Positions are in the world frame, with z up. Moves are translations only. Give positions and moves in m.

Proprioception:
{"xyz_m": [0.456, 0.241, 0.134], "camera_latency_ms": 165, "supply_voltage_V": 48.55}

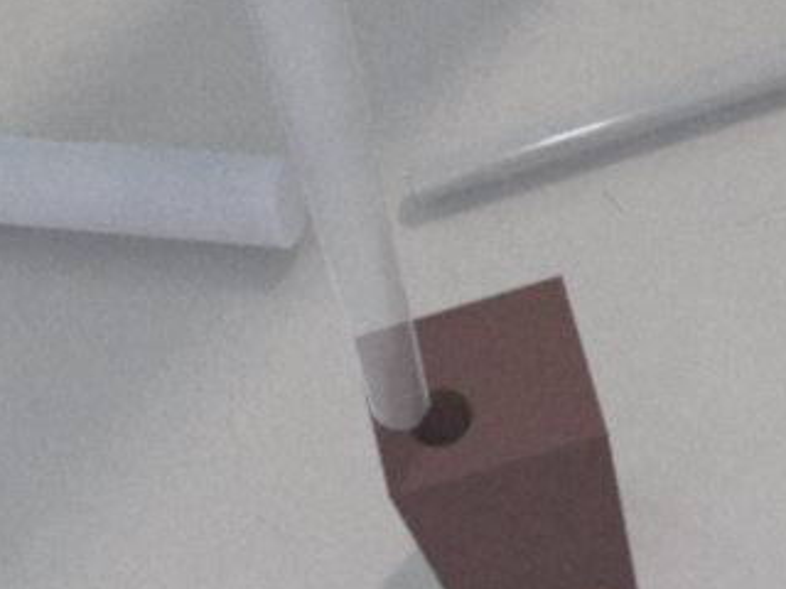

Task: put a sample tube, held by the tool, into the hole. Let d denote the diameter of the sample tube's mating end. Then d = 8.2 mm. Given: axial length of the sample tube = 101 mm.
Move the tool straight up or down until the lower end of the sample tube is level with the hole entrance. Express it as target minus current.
[0.000, 0.000, -0.006]
